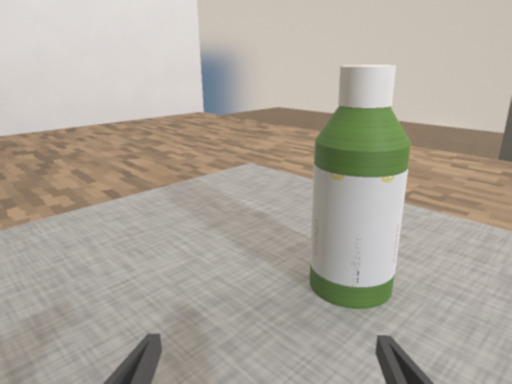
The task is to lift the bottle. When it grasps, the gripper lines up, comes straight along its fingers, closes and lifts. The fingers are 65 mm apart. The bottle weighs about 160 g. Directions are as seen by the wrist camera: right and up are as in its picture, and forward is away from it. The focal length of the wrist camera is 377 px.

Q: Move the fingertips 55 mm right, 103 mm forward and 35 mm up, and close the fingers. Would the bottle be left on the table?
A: No.

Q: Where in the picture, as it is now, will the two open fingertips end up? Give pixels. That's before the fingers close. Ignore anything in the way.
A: (301, 210) and (415, 210)

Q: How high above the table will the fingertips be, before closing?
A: 54 mm
